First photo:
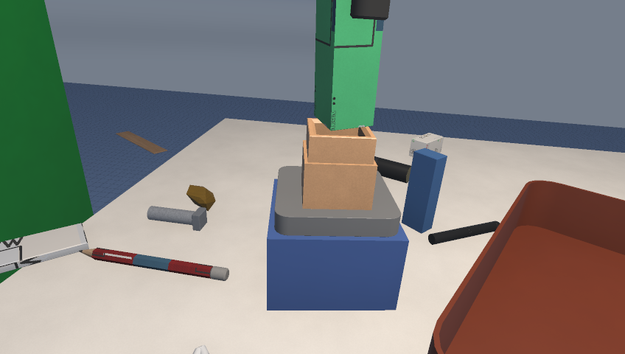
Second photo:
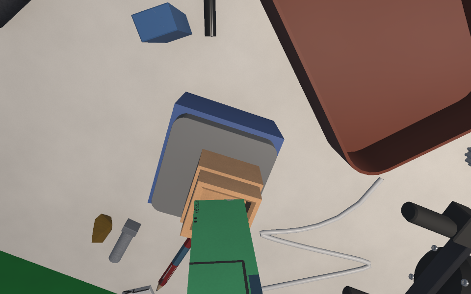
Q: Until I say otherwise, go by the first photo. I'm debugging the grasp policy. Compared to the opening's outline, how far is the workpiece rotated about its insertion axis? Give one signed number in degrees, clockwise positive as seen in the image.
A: -18°

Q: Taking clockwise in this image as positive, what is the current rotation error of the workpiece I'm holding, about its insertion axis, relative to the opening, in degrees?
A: -18°

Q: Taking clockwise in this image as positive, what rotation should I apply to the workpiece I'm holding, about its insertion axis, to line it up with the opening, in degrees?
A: +18°

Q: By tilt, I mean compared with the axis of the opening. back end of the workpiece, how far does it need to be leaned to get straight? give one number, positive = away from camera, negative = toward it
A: +5°

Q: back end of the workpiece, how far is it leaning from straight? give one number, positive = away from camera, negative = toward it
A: -5°

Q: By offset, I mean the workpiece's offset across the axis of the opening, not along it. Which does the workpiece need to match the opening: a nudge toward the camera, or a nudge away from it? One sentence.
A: It needs a nudge toward the camera.

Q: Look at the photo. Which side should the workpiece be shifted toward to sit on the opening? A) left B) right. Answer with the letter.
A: A

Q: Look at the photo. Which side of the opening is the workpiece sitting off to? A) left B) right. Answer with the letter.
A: B
